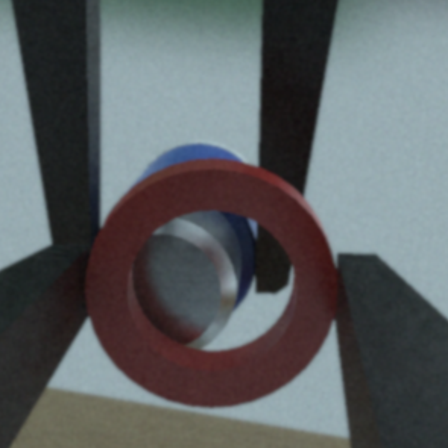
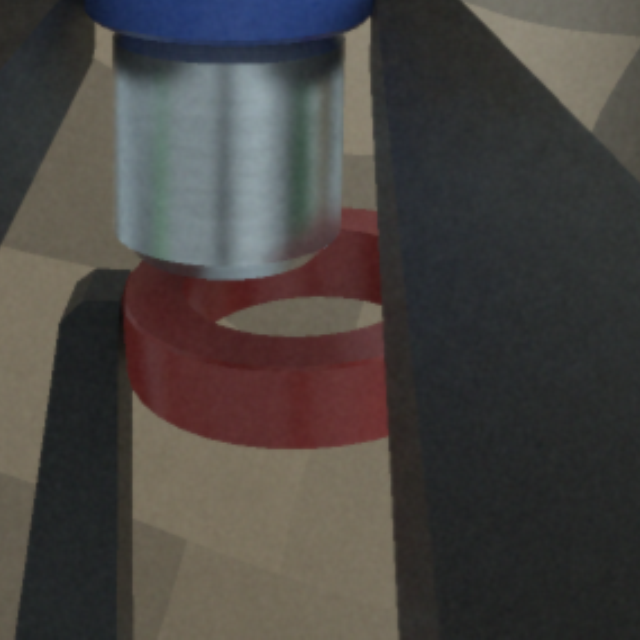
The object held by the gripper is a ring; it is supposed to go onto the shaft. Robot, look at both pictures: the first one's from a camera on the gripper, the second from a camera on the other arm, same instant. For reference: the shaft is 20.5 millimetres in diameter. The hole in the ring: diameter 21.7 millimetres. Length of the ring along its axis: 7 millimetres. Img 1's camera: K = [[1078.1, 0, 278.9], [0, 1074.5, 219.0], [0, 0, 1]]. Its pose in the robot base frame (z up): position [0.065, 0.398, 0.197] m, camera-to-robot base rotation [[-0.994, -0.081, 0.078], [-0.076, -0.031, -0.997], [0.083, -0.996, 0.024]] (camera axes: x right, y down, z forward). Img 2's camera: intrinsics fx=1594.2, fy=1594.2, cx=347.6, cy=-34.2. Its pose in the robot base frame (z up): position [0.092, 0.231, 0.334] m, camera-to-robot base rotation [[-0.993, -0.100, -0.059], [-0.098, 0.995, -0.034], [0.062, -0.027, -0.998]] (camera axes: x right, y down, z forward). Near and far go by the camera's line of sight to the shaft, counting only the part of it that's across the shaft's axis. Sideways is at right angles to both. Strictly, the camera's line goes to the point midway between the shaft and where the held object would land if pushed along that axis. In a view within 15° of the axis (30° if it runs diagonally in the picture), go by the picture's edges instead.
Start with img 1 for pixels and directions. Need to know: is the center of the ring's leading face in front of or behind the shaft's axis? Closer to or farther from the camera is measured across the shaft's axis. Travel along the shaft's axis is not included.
In front
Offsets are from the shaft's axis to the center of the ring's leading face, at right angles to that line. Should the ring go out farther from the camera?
Yes
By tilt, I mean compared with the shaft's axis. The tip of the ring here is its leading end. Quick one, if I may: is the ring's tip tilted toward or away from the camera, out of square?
Toward
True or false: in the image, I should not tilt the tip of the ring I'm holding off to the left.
True
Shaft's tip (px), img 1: (161, 292)
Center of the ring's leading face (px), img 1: (213, 275)
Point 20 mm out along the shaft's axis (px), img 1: (141, 335)
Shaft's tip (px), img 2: (227, 245)
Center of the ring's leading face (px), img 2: (305, 278)
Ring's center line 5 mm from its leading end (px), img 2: (308, 329)
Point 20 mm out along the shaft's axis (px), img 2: (225, 450)
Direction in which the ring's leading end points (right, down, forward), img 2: [-0.04, -0.97, -0.25]
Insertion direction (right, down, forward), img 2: [0.02, -0.98, -0.19]
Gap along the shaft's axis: 1.8 mm
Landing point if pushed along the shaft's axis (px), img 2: (306, 259)
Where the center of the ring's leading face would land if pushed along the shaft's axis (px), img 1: (213, 272)
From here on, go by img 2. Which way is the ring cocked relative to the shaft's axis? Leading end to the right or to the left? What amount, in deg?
Left, 4°
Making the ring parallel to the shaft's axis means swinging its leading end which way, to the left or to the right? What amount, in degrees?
Right, 4°
